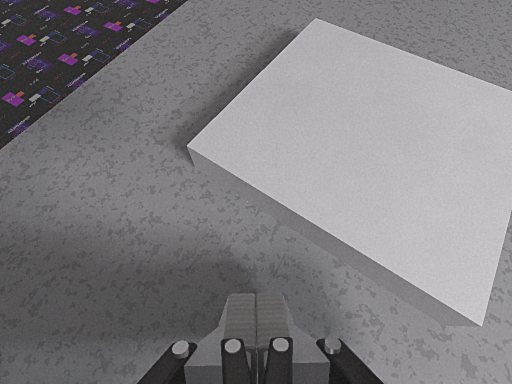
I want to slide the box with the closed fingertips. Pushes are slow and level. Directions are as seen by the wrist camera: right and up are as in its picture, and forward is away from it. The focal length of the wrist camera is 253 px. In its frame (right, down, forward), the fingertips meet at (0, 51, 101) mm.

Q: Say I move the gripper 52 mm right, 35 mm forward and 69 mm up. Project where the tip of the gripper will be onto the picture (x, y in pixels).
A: (353, 158)

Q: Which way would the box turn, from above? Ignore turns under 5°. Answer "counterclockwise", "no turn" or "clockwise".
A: no turn
